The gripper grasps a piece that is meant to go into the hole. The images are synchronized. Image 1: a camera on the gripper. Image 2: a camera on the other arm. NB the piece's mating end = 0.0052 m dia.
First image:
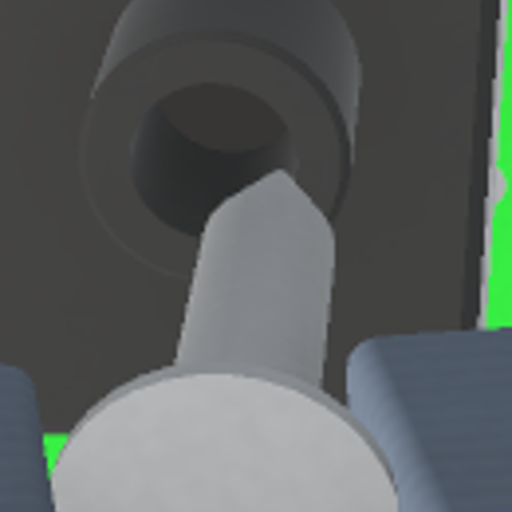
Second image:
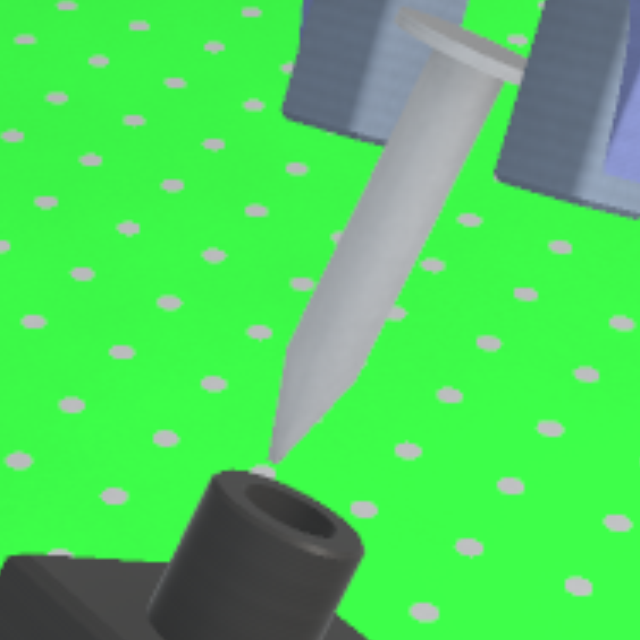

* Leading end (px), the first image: (279, 178)
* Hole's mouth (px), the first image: (212, 162)
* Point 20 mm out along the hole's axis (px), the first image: (169, 352)
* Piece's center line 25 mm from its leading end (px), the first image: (237, 437)
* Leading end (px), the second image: (272, 461)
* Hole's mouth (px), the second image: (290, 510)
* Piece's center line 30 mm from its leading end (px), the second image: (463, 76)
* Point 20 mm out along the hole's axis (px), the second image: (417, 256)
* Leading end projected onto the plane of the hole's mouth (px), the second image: (259, 487)
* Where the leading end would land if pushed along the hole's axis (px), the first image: (282, 161)
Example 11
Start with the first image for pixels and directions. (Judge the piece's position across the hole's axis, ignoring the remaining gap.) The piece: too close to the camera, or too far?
Too close
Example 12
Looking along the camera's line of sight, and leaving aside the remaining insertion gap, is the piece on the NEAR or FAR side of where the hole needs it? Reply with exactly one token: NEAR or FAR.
NEAR
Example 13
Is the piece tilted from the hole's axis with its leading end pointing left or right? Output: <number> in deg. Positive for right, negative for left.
0
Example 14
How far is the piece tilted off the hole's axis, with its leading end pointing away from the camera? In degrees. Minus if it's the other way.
0
